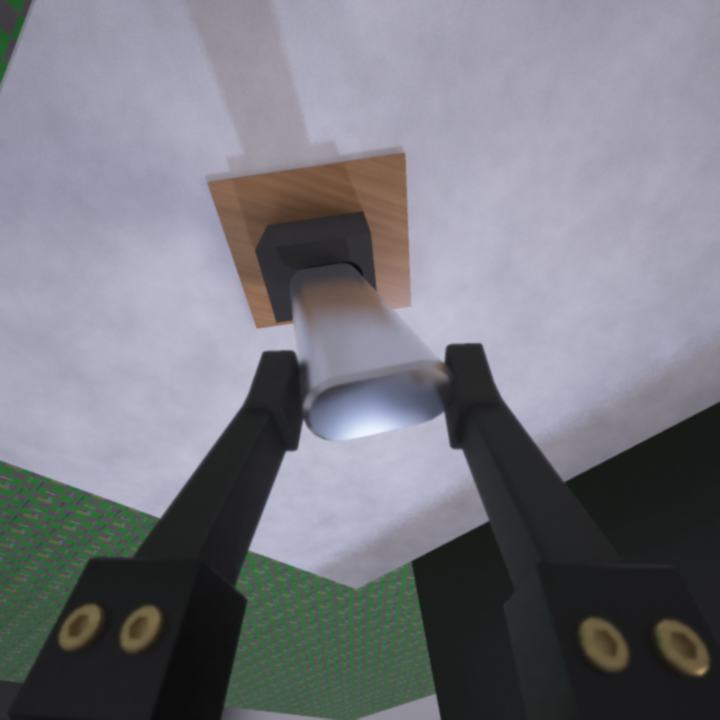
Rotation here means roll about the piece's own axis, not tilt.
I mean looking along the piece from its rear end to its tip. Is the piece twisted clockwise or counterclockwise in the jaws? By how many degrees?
2° counterclockwise
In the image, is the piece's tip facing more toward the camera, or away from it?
Away
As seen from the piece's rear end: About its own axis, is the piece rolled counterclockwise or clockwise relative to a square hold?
Counterclockwise
